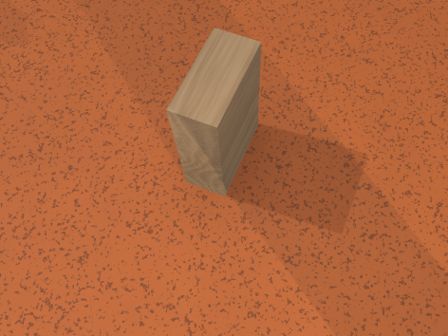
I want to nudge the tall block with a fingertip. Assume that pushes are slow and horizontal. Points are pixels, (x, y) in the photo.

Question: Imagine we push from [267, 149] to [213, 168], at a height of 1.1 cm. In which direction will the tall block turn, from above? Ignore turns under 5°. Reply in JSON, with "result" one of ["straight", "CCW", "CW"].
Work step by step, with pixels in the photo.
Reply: In the photo, it goes mostly left.
The center of mass is at [219, 119]. Projected to the push's height, it's at [222, 145].
The push's line passes below the center of mass.
Pushing left, below the center of mass, turns it clockwise.
Answer: {"result": "CW"}
